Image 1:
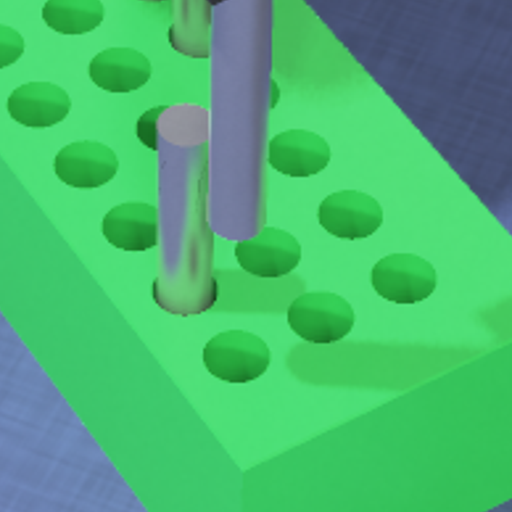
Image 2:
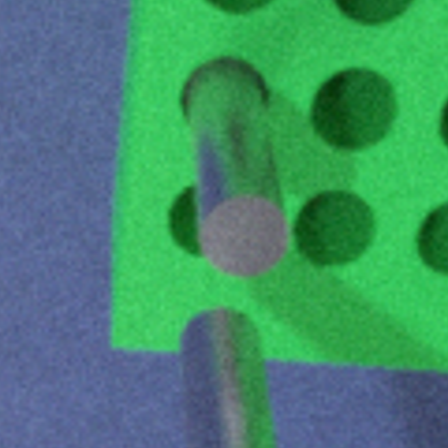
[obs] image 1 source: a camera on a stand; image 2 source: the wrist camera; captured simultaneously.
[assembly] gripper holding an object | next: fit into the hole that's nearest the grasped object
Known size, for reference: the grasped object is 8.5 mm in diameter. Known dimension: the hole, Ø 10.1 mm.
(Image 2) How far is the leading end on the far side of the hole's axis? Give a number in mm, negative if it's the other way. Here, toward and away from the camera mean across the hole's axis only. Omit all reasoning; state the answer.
-0.2
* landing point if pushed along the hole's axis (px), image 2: [206, 218]
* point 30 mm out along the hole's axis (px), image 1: [239, 221]
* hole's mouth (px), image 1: [236, 356]
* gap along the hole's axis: 30.7 mm
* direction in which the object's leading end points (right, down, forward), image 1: [0.00, 0.75, 0.67]
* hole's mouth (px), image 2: [210, 219]
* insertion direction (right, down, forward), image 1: [0.00, 0.75, 0.67]
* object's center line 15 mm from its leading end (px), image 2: [227, 420]
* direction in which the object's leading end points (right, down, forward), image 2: [0.00, -0.54, 0.84]
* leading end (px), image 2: [219, 343]
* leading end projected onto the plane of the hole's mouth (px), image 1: [233, 356]
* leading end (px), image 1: [237, 218]
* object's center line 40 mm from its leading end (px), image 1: [241, 22]
